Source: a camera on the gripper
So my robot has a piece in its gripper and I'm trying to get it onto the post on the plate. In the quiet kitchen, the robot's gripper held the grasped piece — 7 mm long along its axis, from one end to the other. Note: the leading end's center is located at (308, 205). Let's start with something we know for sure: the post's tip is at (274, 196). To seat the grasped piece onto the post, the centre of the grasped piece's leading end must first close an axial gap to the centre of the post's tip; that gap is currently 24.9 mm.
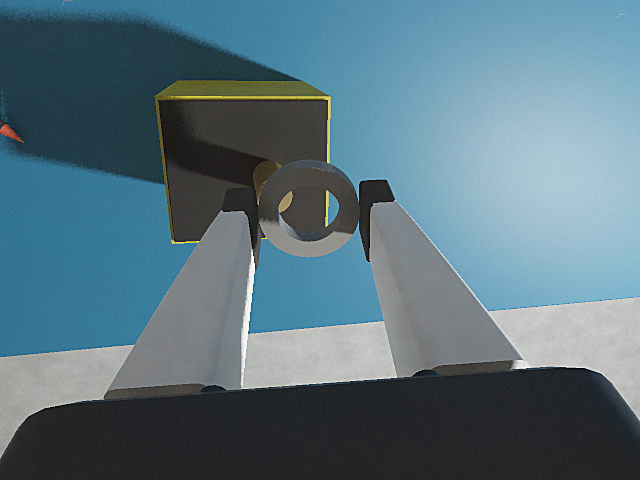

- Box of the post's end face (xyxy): [255, 178, 292, 213]
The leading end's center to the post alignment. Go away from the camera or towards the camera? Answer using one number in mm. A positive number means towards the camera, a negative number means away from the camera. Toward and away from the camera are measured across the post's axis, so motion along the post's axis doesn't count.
-0.6
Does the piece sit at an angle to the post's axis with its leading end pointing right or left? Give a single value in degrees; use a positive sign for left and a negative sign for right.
-9
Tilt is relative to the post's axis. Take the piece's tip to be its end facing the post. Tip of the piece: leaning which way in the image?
Right
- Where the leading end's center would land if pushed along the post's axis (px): (299, 186)
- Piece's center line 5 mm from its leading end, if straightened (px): (310, 210)
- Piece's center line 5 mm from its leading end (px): (309, 211)
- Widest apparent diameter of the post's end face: 37 px
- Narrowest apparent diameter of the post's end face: 35 px
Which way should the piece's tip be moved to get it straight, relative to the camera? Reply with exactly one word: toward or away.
away
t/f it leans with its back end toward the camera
false
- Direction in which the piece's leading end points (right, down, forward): [-0.06, -0.52, 0.85]
